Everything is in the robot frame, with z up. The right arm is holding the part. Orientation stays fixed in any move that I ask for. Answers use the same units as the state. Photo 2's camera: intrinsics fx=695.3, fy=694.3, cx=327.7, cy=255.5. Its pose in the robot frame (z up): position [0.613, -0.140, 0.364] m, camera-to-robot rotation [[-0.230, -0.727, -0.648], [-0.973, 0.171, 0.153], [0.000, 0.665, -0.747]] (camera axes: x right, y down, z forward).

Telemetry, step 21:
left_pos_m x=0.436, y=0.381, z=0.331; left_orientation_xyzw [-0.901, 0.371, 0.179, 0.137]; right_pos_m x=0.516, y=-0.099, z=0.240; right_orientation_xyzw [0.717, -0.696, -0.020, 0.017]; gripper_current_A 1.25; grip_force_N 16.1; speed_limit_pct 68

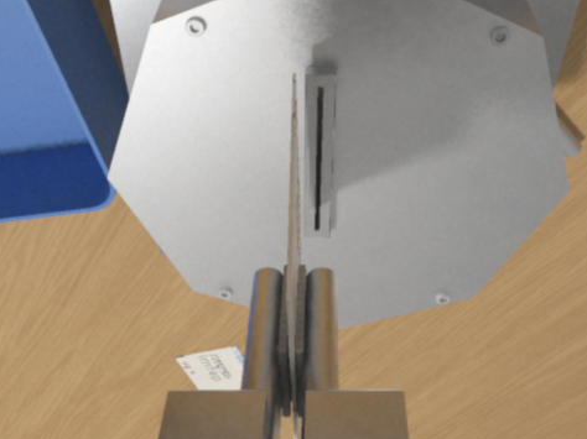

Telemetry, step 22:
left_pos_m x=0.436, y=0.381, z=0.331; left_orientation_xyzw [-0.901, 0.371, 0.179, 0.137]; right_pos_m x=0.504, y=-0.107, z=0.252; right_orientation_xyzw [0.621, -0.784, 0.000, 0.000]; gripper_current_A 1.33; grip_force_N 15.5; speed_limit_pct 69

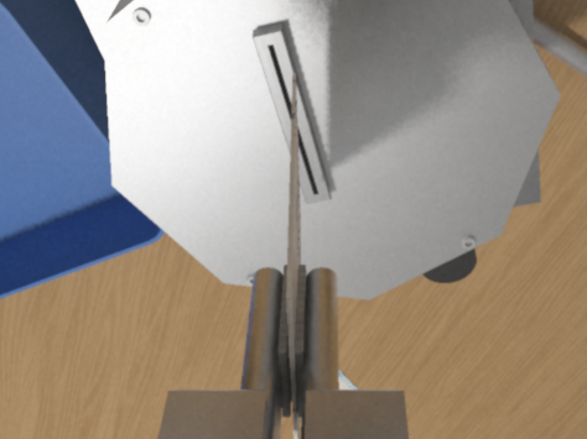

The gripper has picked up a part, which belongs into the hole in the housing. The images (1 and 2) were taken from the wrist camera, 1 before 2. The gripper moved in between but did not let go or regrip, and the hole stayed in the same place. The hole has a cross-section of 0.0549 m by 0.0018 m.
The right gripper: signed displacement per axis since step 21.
x=-0.012, y=-0.008, z=0.012

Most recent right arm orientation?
[0.621, -0.784, 0.000, 0.000]
